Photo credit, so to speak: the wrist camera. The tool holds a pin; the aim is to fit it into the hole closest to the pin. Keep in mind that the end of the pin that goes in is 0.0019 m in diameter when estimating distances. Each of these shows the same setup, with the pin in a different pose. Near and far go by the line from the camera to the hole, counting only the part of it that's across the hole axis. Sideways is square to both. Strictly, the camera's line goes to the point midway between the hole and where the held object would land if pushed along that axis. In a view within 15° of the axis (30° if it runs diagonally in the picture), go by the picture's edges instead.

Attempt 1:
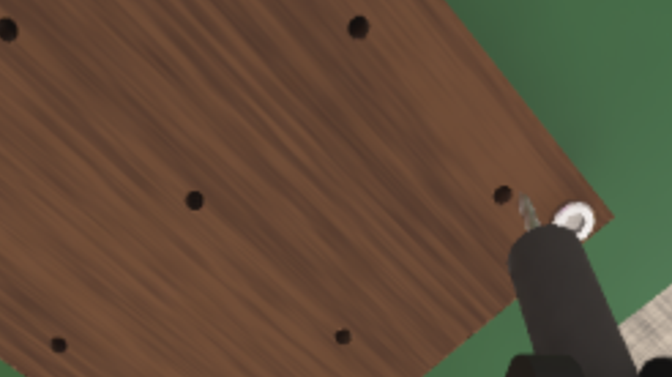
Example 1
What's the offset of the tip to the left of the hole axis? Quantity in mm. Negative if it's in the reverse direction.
-0.5
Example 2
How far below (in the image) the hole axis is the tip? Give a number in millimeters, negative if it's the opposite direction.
-2.6
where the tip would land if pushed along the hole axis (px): (508, 179)

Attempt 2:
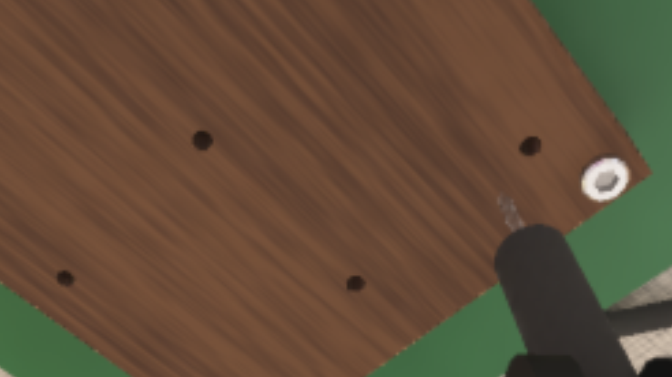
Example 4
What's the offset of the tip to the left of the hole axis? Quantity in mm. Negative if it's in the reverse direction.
6.2
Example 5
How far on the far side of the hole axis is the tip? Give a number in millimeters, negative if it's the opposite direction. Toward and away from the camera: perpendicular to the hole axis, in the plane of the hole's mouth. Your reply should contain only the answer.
3.5
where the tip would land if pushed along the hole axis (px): (498, 185)
